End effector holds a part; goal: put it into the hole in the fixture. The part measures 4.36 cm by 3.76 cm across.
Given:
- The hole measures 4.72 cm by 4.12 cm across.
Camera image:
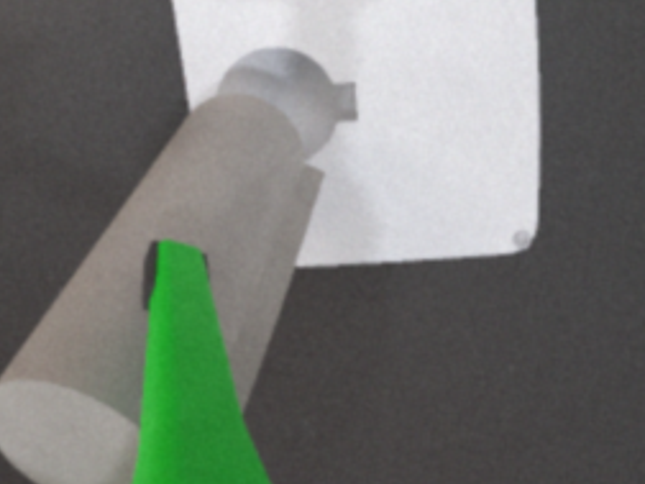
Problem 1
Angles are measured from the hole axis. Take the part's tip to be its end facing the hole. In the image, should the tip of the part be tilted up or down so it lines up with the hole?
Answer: down
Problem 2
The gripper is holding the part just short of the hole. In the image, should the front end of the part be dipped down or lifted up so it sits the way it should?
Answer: down
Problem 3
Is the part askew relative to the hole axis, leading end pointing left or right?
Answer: Right
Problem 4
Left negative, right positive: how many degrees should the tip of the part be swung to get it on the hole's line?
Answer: -8°
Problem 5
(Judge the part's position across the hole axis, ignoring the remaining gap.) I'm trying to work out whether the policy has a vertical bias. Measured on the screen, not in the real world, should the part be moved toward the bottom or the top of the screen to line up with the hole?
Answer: Top
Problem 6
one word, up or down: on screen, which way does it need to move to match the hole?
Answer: up
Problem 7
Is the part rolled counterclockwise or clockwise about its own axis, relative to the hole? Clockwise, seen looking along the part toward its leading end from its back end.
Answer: Clockwise
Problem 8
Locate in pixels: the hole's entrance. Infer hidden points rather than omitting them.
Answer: (276, 108)
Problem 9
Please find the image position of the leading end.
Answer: (241, 151)
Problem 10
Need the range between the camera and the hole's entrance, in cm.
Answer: 23.6 cm
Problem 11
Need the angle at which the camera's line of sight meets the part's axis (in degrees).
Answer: 33
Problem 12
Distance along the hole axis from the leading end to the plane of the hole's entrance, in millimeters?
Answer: Hard to tell from nearly end-on: probably 8 to 33 mm. A look from the side would help.
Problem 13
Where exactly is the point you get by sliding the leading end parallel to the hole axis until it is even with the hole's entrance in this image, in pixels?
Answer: (251, 126)
